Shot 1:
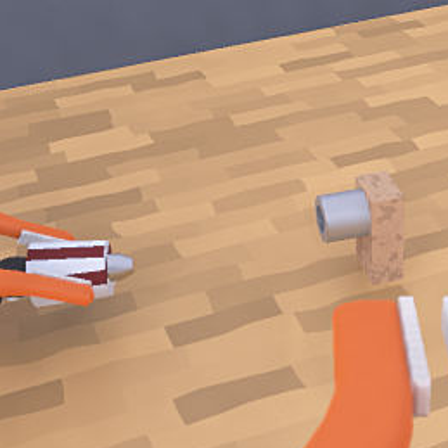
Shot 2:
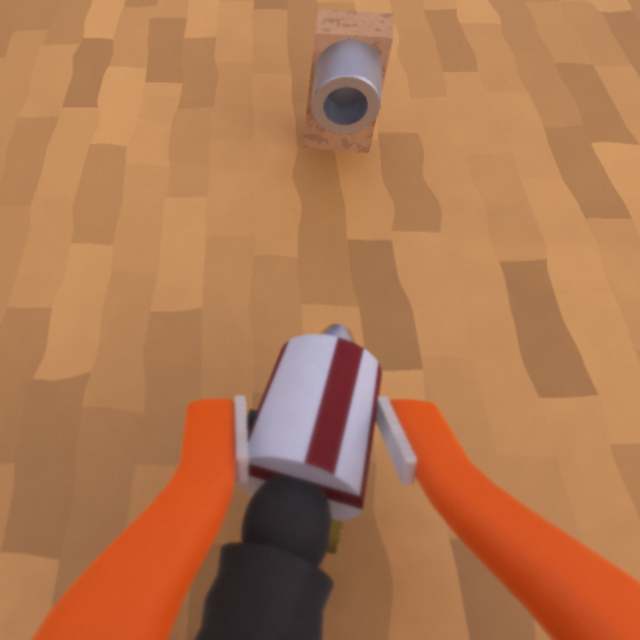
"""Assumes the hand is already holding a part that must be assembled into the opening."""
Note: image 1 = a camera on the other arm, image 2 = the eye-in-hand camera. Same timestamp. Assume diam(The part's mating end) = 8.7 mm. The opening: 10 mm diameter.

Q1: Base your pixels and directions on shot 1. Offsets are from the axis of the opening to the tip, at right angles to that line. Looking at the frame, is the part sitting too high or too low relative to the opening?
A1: Too low

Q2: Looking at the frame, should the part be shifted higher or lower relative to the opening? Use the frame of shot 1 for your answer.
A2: Higher

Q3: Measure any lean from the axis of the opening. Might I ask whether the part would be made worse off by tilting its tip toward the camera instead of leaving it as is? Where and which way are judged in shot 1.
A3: Yes

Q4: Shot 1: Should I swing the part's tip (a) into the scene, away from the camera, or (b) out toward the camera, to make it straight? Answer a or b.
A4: a
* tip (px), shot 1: (133, 265)
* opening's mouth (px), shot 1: (320, 219)
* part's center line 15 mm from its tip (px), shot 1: (85, 270)
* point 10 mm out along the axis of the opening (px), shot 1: (290, 224)
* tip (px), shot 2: (338, 332)
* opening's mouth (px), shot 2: (345, 106)
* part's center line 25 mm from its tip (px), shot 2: (305, 455)
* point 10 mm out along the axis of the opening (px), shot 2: (343, 133)
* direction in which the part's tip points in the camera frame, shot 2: [0.32, -0.77, 0.55]
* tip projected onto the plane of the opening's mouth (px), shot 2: (352, 120)
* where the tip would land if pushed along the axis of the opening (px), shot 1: (322, 232)

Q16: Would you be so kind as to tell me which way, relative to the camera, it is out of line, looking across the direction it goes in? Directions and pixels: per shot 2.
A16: Away from the camera

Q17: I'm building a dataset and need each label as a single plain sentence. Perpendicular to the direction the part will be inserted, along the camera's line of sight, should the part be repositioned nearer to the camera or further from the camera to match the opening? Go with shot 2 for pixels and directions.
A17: It should be repositioned nearer to the camera.
